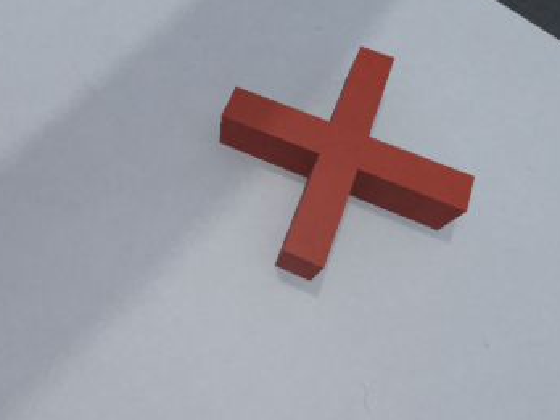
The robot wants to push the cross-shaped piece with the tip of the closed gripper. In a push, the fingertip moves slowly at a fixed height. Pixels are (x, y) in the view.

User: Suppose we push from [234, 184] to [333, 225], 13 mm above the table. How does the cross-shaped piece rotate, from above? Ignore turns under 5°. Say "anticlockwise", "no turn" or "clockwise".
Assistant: anticlockwise

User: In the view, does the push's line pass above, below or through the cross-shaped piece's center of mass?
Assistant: Below it

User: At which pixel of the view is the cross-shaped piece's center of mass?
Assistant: [336, 158]
